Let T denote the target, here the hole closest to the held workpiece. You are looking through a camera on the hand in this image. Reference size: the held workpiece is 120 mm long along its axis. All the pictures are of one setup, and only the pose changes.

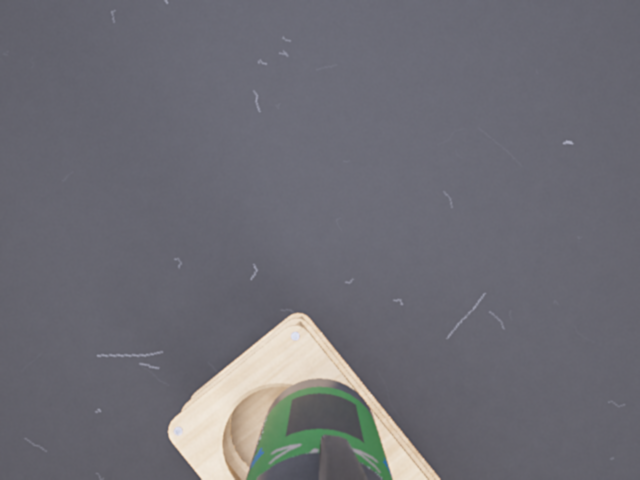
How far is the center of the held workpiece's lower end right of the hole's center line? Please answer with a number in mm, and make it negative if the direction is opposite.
+17.5
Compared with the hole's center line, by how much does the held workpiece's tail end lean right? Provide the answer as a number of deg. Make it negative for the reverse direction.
0
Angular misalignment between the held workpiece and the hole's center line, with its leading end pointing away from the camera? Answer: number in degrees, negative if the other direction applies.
0
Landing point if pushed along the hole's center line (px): (319, 428)
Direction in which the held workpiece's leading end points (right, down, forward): [0.00, 0.00, 1.00]

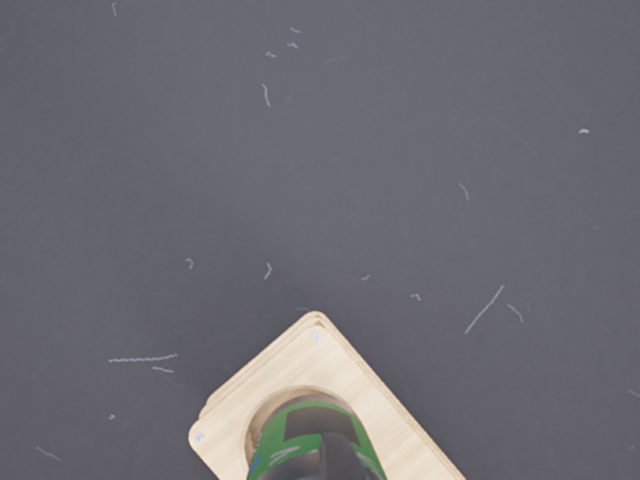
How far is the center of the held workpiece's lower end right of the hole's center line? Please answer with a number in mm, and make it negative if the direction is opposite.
+4.5
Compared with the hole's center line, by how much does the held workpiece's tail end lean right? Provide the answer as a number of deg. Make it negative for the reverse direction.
+1
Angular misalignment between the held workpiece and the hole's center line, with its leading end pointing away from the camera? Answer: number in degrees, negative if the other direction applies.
+6
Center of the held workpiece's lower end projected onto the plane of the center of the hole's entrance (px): (313, 448)
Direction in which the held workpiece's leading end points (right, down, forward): [-0.03, 0.08, 1.00]

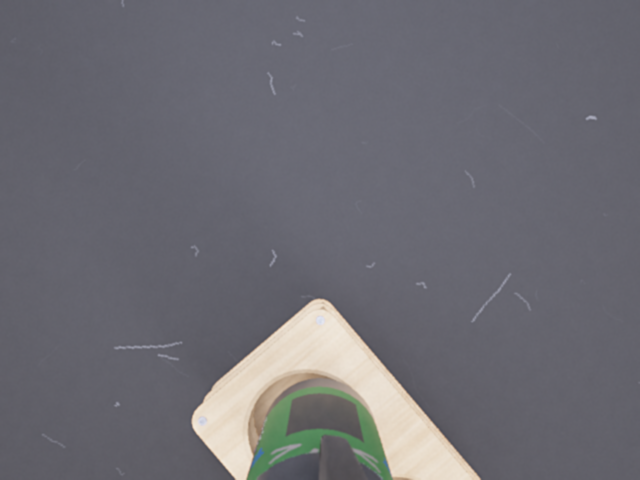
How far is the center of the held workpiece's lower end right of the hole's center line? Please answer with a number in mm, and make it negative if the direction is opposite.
+5.8
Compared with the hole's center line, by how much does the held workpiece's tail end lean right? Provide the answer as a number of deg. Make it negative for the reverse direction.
0
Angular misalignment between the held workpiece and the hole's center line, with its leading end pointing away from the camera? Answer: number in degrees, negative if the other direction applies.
0
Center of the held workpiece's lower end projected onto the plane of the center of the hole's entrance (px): (319, 433)
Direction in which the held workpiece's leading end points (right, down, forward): [0.00, 0.00, 1.00]

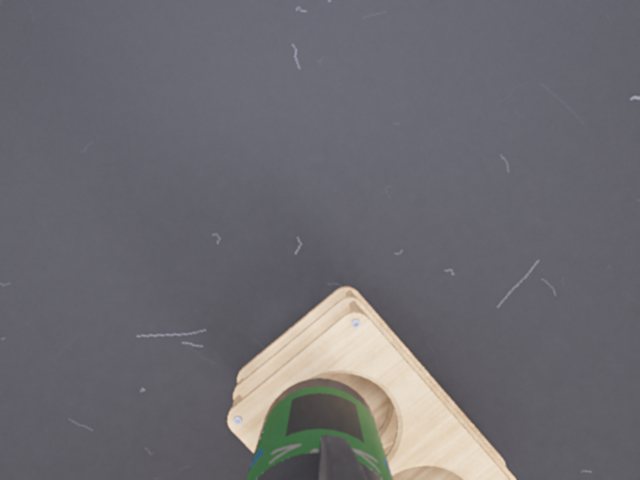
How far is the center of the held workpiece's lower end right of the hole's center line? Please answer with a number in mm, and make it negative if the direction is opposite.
-9.6
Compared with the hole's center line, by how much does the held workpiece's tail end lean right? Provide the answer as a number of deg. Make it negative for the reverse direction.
-1
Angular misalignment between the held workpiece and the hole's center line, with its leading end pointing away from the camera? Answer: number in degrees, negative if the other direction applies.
+11
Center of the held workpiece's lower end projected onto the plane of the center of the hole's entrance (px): (319, 428)
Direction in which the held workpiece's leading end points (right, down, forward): [0.00, 0.00, 1.00]

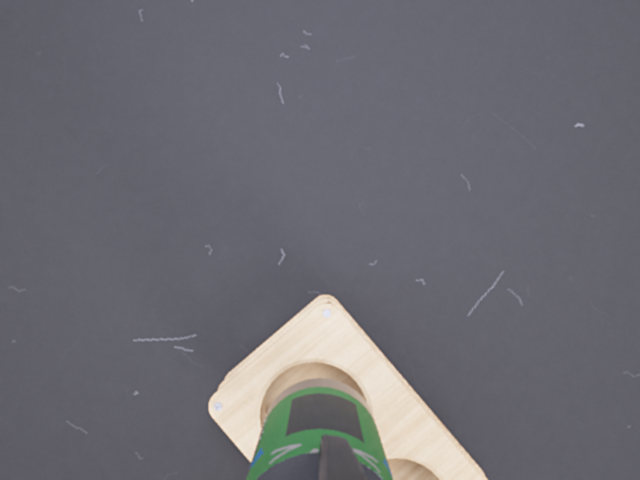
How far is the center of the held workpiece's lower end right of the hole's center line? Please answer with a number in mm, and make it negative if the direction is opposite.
+2.6
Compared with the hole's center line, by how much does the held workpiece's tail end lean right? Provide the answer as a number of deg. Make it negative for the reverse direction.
0
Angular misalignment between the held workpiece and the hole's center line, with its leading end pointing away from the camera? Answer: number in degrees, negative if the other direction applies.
0
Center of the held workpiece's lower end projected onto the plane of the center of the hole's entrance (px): (319, 419)
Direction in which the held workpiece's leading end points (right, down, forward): [0.00, 0.00, 1.00]

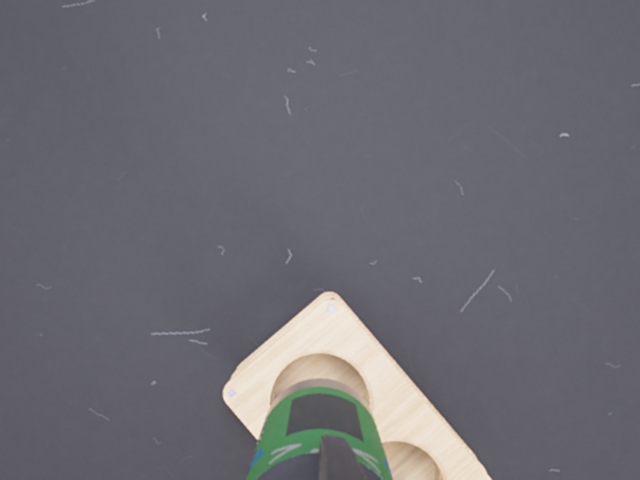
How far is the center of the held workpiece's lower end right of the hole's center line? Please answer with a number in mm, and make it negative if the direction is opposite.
0.0
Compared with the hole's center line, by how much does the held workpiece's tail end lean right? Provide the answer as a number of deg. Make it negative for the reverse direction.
0
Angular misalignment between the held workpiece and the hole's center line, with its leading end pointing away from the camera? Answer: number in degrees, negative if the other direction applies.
0
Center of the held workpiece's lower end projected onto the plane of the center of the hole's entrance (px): (319, 403)
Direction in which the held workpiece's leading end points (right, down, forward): [0.00, 0.00, 1.00]

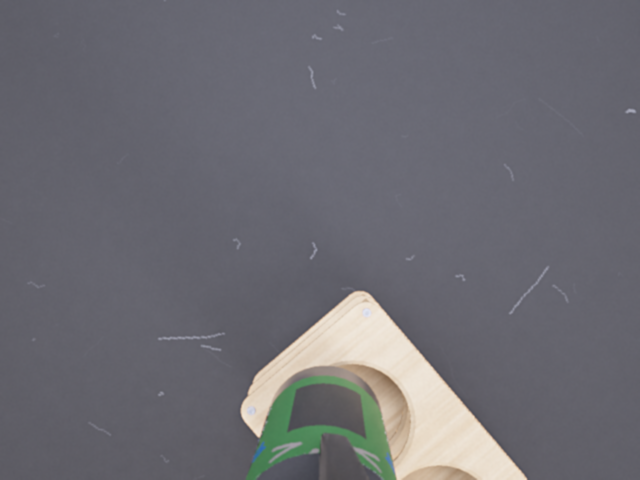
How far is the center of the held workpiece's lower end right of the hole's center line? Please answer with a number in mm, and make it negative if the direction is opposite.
-12.3
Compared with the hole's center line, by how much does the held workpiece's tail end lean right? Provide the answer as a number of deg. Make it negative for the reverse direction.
-1
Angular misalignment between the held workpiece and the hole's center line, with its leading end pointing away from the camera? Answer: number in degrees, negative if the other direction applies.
-2
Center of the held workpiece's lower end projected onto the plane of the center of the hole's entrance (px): (325, 415)
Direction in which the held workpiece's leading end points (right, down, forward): [0.03, -0.07, 1.00]
